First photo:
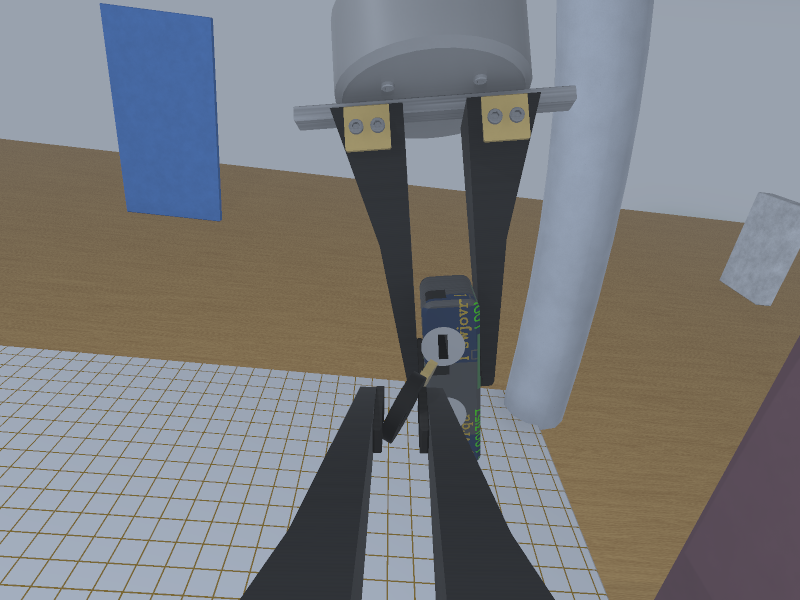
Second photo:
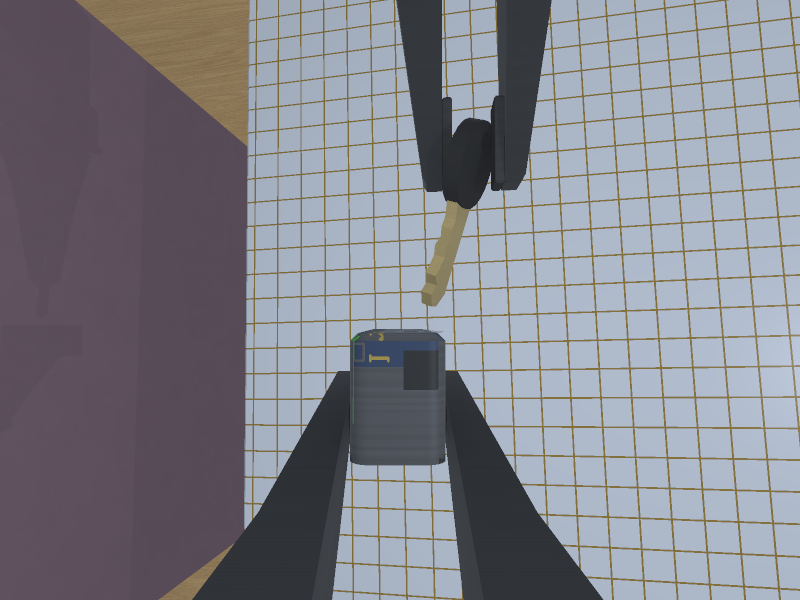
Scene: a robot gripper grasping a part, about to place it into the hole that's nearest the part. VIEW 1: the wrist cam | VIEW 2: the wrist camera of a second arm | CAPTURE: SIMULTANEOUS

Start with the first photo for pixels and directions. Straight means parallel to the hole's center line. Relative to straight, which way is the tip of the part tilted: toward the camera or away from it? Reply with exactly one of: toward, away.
away

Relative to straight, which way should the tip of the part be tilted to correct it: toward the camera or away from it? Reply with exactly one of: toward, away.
toward

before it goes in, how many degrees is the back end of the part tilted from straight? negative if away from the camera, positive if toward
+13°

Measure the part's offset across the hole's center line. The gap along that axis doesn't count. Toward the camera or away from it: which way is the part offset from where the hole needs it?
Away

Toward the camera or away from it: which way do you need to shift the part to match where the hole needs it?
Toward

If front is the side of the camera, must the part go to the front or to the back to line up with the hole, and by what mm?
To the front, 4 mm.

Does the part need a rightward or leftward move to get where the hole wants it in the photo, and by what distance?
Rightward, 5 mm

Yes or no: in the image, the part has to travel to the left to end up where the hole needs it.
No

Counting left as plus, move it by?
-5 mm

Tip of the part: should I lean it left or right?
Left.

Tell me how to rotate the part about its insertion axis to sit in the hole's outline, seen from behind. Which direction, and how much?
Counterclockwise, 27 degrees

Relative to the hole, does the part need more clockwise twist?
No.

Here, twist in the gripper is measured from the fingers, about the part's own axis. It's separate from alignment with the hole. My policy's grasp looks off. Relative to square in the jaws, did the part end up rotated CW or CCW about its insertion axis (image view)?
CW

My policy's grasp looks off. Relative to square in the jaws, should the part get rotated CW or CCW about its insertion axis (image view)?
CCW

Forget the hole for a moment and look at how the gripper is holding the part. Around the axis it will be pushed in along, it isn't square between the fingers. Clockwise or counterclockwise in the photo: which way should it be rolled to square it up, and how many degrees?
counterclockwise, 24 degrees
